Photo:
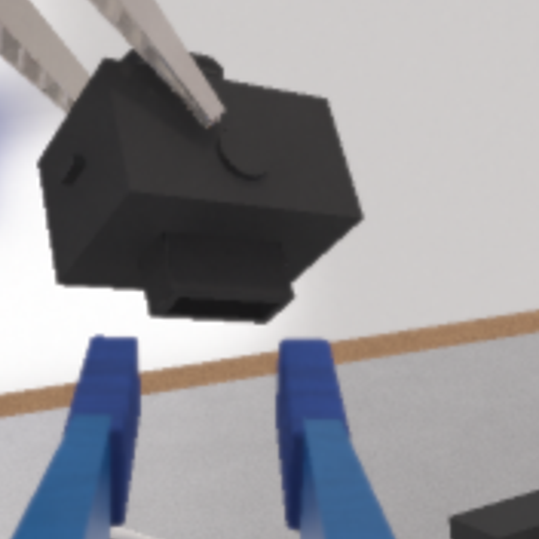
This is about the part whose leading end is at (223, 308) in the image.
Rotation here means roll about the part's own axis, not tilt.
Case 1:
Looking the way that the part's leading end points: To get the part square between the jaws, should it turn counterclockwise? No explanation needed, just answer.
No
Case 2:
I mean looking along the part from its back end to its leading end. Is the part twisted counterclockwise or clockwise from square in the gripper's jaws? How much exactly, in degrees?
Counterclockwise, 19°
